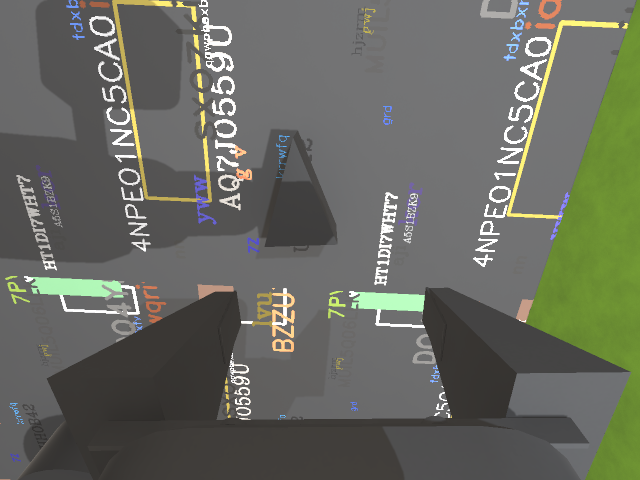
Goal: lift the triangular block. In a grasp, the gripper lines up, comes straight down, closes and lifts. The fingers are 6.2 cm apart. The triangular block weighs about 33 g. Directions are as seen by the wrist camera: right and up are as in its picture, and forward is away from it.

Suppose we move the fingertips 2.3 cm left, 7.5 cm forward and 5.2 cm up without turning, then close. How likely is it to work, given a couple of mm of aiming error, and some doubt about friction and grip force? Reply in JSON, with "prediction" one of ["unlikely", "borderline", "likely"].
{"prediction": "likely"}

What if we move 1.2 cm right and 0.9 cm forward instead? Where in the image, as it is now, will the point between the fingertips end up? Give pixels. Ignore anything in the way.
(363, 301)

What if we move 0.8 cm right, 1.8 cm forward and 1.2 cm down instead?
(351, 329)

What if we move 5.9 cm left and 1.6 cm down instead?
(155, 352)

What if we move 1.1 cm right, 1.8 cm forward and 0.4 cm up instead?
(356, 286)

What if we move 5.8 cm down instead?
(330, 479)

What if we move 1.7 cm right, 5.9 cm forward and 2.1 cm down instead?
(361, 324)

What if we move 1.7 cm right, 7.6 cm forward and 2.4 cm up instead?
(357, 235)
